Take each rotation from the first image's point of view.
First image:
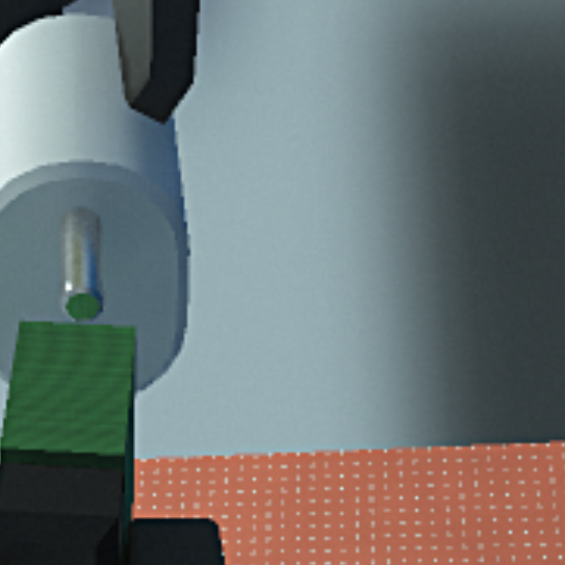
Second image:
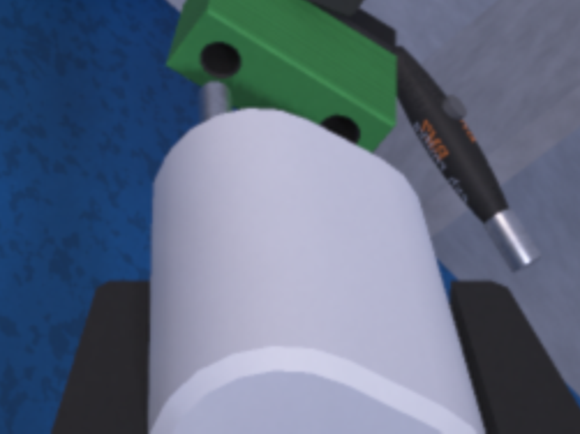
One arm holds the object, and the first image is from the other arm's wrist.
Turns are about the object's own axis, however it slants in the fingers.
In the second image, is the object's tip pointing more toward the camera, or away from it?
Away

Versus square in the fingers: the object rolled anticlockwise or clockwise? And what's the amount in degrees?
Anticlockwise, 31.0 degrees

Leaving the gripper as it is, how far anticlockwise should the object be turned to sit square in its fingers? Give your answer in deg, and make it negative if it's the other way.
-31.0
